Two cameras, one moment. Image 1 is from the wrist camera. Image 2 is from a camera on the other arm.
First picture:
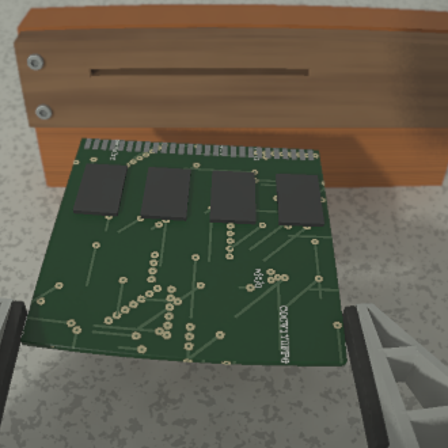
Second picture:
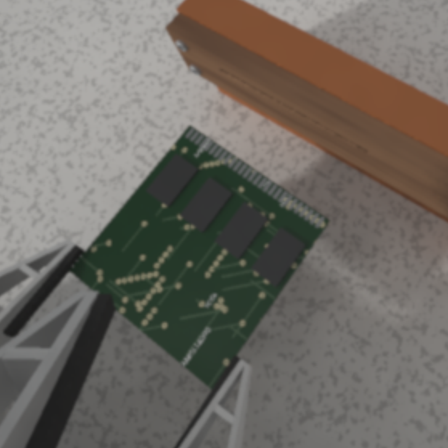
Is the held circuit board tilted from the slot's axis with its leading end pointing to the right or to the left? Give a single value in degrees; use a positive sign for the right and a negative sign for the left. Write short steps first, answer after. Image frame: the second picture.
Leading end at (257, 171)
50 mm back along its center line: (150, 311)
If it were straight, that would be at (151, 314)
The difference has a component of 1.9 px to the left
At about 3.53 px/mm, that's 1.9 / 3.53 = 0.5 mm
Its back end leans asin(0.5 / 50) = 1° that way, so its leading end points to the right
Final answer: 1
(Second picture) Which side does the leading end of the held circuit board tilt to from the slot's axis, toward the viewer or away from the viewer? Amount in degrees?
toward, 5°
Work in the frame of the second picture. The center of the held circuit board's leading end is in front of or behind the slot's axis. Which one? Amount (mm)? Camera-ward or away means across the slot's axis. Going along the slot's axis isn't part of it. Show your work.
The second picture: leading end at (257, 171), slot at (290, 109)
The first picture: leading end at (199, 146), slot at (199, 72)
Let g be the gap along the axis, d the offset away from the second picture's camera, and s the offset to the right in the second picture
s ≈ 3.3 mm
In the second picture it looks 21.6 mm out along the axis: 0.95 g + 0.3 d = 21.6
In the first picture it looks 17.2 mm out along the axis: 0.48 g + 0.82 d + 0.32 s = 17.2
Solving: g = 20.3 mm, d = 7.8 mm
Final answer: behind, 7.8 mm
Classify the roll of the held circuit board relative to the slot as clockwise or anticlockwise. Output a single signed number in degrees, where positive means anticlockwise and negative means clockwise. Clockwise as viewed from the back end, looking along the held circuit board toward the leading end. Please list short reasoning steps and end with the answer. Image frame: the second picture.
Across its leading end, its midline runs from (192, 126) to (328, 219)
Matched to the slot, that would run from (193, 127) to (327, 218)
So it's rolled about 2° clockwise
Final answer: -2
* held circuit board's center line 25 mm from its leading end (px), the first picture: (193, 226)
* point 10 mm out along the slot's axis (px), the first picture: (199, 92)
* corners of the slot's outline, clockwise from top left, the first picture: (92, 70), (307, 69), (306, 76), (93, 76)
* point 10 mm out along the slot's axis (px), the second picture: (271, 134)
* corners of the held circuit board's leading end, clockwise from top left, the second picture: (191, 125), (327, 218), (328, 219), (193, 127)
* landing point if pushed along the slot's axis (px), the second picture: (294, 121)
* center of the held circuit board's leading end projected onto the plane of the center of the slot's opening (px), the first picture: (200, 101)
